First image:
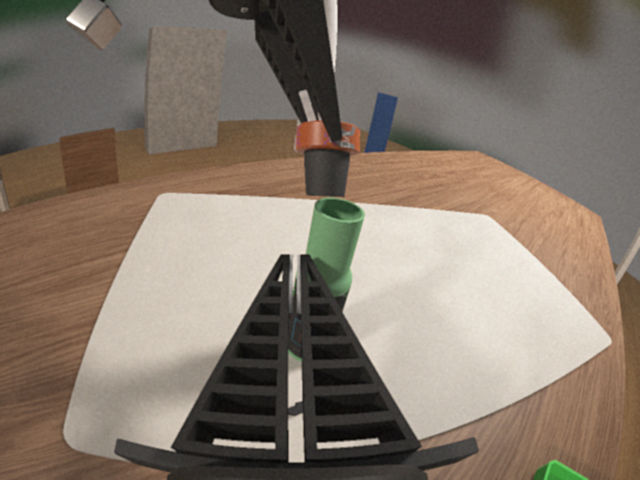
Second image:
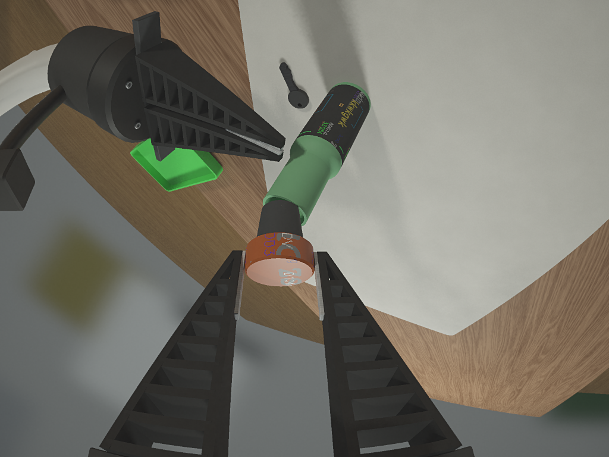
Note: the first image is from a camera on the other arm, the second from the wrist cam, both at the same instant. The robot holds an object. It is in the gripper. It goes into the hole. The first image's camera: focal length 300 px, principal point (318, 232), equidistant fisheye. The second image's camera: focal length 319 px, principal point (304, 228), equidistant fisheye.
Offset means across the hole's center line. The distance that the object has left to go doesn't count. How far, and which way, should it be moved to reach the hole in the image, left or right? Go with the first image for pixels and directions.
8.9 mm right
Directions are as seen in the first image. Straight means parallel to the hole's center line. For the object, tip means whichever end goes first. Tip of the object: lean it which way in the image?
Left
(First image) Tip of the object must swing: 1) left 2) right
1
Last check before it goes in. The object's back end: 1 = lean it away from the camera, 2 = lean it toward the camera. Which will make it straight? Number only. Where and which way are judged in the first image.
2
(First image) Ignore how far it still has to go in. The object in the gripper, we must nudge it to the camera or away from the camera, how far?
Away from the camera, 1.7 mm.
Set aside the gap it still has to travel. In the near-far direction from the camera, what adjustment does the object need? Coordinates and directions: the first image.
Move it farther from the camera.
